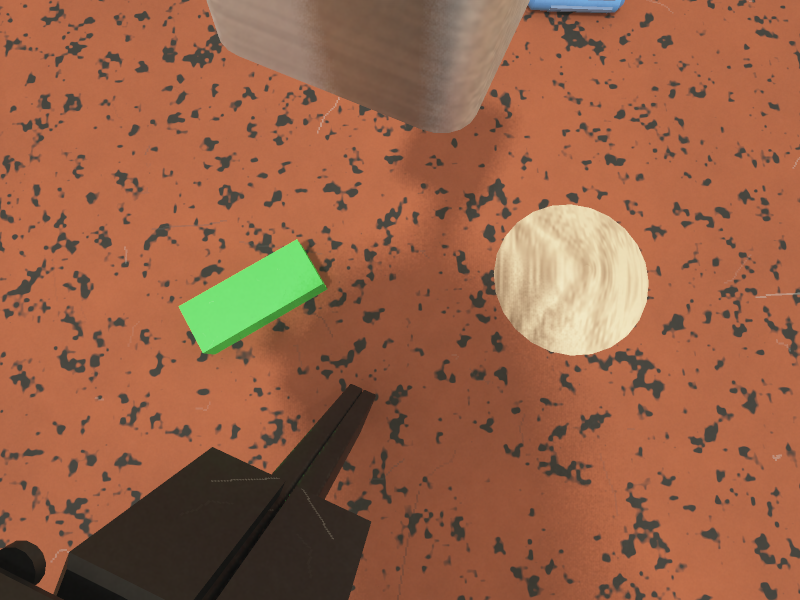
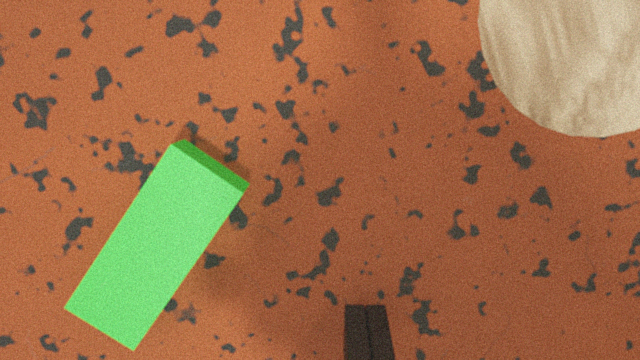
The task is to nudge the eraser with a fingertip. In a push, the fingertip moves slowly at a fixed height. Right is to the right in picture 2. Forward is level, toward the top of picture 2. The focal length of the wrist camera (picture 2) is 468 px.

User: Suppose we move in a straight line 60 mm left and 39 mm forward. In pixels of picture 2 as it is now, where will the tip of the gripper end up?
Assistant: (122, 182)

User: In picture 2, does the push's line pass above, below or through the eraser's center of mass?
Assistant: Above it

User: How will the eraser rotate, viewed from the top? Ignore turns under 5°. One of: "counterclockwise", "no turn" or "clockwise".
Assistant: counterclockwise

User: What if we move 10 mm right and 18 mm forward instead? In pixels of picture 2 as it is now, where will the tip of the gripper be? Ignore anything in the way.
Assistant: (403, 260)

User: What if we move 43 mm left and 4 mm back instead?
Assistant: (202, 341)
